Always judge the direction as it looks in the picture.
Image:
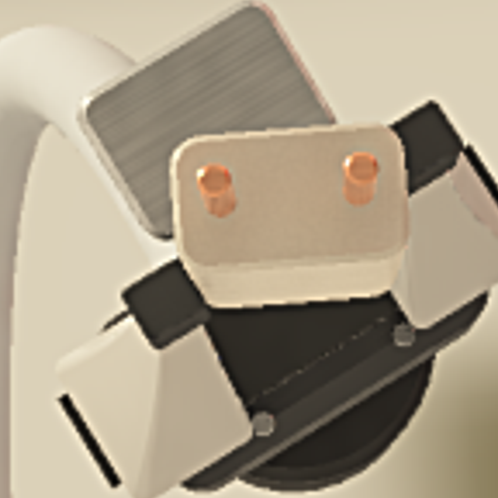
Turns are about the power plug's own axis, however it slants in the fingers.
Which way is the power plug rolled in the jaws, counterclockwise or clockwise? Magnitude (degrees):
28 deg clockwise

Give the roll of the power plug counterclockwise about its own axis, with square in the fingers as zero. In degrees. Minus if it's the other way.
-28
